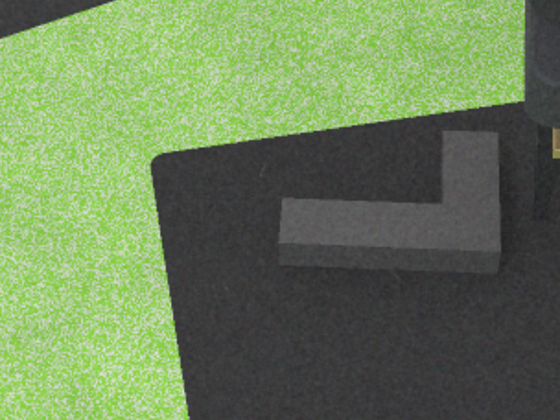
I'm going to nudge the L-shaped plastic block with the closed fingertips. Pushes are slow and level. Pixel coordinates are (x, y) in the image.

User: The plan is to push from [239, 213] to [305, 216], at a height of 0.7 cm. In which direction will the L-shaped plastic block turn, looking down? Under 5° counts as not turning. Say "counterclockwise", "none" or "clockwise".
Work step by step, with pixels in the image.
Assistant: In the image, it goes mostly right.
The center of mass is at [414, 217].
The push's line passes through the center of mass.
Pushing right, through the center of mass, slides it with almost no turn.
Answer: none
